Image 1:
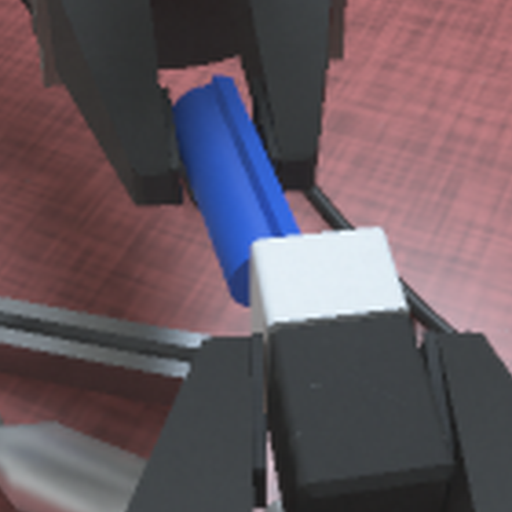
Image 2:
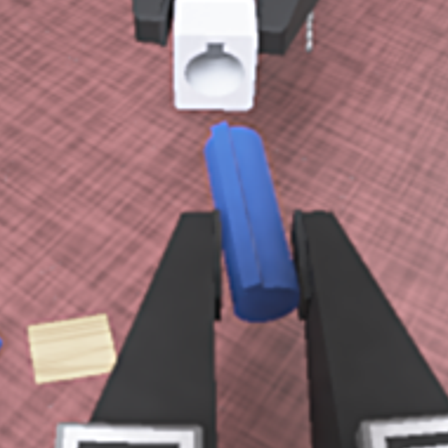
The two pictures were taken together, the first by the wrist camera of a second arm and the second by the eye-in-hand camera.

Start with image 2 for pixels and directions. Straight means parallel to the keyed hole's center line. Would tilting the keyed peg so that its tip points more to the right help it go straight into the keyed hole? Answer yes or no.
yes
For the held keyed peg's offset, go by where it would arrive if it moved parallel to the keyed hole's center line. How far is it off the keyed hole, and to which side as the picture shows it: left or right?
3.2 mm to the right
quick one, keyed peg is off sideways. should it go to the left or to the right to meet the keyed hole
to the left
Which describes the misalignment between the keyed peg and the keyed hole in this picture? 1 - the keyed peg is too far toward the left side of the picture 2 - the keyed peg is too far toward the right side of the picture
2
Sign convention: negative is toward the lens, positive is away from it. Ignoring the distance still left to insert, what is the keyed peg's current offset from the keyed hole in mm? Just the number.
9.2
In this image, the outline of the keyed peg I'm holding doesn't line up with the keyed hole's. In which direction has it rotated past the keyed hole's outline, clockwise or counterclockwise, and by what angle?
Counterclockwise, 24.1°.
